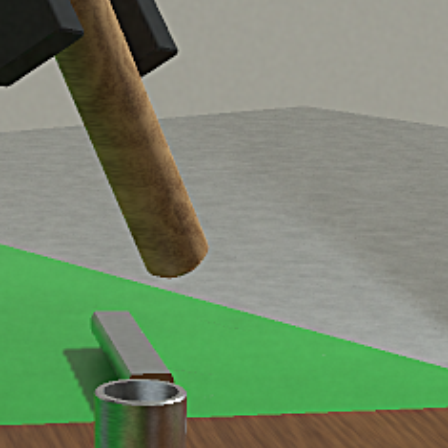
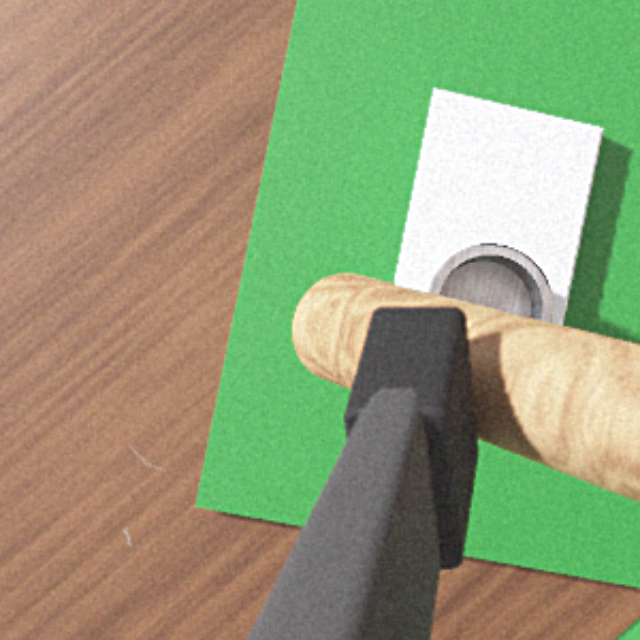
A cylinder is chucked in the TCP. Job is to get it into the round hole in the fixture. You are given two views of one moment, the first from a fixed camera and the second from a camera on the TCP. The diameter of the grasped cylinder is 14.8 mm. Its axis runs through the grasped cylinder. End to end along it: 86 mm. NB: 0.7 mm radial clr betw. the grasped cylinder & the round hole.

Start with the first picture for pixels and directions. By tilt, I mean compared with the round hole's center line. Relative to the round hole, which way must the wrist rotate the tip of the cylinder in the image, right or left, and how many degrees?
Left, 20.5 degrees

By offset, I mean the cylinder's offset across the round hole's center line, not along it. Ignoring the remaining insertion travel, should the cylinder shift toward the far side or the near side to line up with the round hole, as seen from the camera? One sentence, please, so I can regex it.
It should shift toward the near side.

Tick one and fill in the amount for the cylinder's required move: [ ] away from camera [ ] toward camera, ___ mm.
Toward camera, 21 mm

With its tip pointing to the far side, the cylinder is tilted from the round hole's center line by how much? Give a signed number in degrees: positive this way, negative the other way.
22.3

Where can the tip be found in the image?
(179, 262)

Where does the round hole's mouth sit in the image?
(140, 391)

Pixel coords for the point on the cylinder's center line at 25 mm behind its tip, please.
(141, 170)

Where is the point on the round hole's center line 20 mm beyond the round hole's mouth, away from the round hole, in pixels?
(142, 299)

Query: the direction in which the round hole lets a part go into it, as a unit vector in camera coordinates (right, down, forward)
[-0.02, 0.98, 0.20]

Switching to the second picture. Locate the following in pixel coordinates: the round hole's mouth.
(490, 307)

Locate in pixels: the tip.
(338, 326)

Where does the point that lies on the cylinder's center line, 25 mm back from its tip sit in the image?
(429, 355)

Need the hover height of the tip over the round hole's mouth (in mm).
24

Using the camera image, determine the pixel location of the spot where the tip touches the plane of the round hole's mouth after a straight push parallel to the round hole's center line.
(347, 325)

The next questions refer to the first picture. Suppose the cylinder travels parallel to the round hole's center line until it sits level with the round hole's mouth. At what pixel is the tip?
(177, 366)

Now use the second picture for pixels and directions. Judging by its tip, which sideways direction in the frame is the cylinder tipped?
Left

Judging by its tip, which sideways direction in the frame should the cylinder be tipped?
Right
